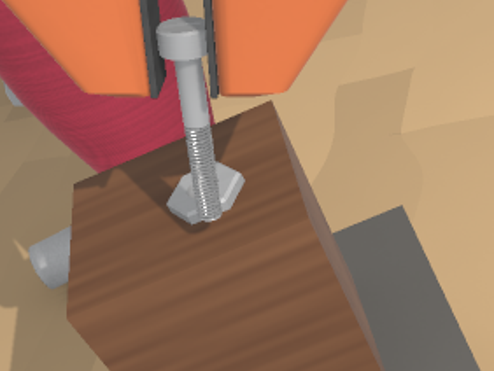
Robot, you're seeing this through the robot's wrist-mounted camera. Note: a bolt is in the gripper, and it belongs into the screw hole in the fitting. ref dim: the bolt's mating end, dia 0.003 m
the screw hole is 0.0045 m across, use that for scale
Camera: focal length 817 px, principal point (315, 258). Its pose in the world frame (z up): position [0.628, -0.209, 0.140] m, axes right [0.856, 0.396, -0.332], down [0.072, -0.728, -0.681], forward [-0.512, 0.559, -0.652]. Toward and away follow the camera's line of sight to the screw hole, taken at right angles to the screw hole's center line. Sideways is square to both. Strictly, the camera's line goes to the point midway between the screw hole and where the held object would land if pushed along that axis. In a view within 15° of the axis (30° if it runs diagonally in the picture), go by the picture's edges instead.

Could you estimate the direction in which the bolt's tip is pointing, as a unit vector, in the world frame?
[-0.19, -0.26, -0.95]
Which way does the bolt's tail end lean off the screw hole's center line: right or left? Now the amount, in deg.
Right, 19°
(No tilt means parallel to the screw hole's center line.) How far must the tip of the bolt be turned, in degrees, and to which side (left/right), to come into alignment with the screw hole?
19 degrees, right
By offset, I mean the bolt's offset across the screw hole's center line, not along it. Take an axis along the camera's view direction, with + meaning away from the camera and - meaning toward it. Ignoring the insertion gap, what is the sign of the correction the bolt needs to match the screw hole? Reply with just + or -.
+
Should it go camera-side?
No.
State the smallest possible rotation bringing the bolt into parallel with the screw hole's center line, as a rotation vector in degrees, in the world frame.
[15, -11, 0]
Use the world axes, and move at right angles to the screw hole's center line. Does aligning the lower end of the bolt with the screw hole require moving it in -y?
No
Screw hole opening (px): (202, 186)
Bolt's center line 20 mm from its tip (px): (187, 54)
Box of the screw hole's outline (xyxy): [186, 175, 217, 198]
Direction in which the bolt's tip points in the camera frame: [0.05, 0.82, 0.57]
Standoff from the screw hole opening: 2 mm
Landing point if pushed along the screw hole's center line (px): (216, 226)
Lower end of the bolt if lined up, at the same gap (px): (195, 175)
